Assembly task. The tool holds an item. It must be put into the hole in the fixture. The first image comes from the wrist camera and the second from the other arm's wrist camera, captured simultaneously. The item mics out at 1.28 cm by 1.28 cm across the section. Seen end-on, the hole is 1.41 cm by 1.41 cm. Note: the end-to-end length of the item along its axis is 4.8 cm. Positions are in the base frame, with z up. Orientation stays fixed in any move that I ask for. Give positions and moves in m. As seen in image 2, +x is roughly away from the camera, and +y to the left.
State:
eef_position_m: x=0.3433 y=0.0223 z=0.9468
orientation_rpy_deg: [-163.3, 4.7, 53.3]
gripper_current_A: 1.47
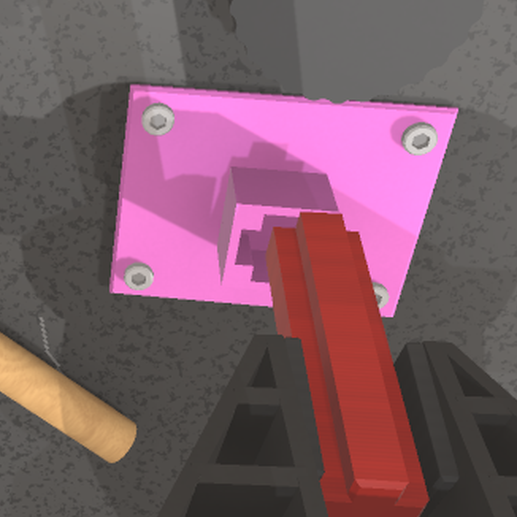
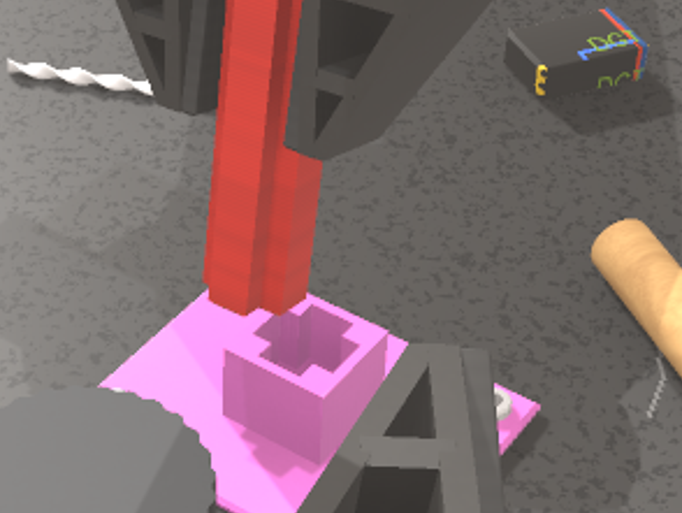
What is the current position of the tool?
x=0.3433 y=0.0223 z=0.9468
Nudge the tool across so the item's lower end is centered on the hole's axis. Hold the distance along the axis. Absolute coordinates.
x=0.3533 y=0.0141 z=0.9468
